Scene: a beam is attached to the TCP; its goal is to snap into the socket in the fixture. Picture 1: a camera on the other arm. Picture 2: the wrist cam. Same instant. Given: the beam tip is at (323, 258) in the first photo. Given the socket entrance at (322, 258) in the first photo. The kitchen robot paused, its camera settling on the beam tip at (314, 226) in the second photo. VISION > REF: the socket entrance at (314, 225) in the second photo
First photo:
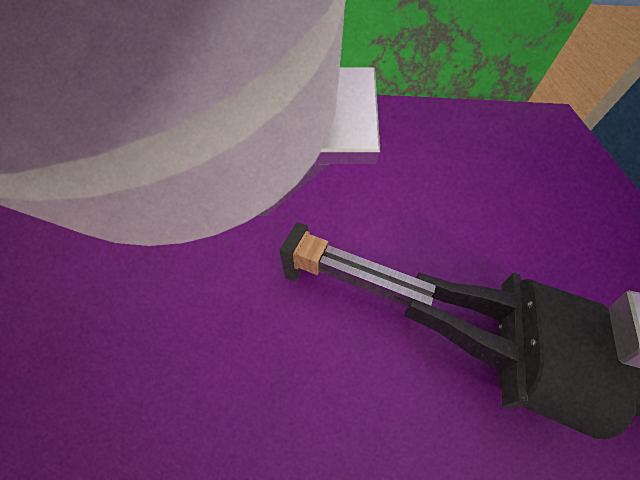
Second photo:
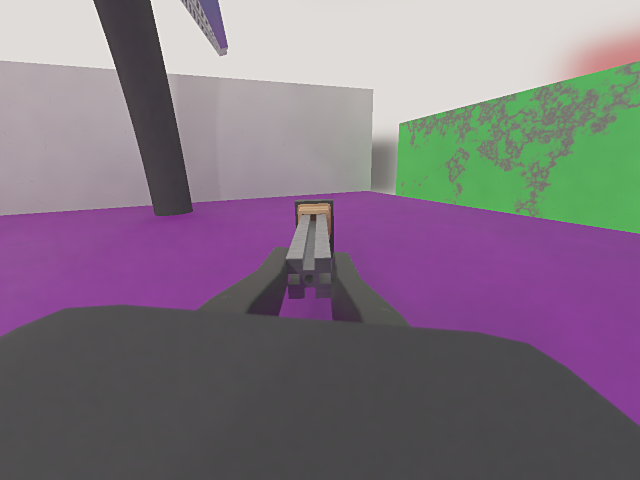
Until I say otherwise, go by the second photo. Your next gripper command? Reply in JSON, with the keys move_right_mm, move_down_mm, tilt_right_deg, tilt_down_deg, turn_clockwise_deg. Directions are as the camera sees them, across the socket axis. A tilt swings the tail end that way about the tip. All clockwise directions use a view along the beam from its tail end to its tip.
{"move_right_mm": 0.0, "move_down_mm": -0.1, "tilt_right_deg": 0, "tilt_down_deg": 0, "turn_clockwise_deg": 0}
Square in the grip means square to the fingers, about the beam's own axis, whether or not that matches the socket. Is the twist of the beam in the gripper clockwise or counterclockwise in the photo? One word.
counterclockwise
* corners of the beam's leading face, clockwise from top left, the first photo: (328, 245), (327, 256), (319, 272), (319, 261)
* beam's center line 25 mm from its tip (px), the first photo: (348, 268)
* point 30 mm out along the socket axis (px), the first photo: (352, 269)
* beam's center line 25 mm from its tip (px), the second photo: (313, 234)
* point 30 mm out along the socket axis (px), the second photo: (313, 235)
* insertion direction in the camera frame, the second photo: [0.00, -0.28, 0.96]
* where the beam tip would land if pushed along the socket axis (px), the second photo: (314, 225)
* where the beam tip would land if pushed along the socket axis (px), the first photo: (322, 258)
